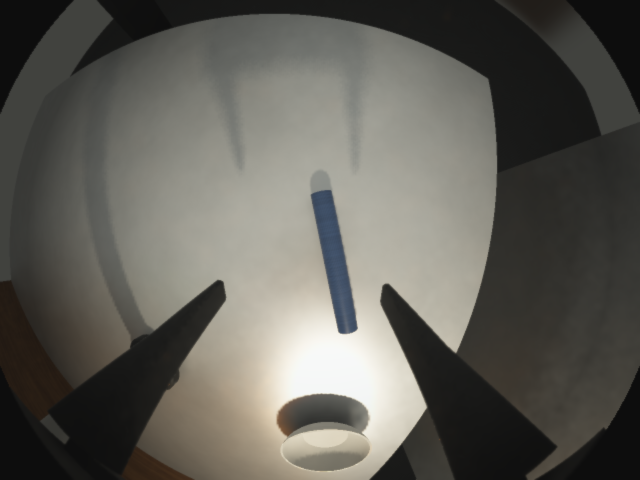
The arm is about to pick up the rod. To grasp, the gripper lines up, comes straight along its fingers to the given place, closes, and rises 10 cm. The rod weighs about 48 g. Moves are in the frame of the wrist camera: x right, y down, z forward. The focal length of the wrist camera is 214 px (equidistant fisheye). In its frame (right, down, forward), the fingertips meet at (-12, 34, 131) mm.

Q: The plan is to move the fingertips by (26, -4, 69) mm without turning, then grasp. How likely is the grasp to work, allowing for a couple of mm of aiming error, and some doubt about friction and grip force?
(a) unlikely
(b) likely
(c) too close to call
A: a

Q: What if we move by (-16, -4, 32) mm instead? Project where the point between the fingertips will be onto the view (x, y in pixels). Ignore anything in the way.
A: (283, 278)

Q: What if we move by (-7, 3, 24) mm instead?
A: (295, 289)
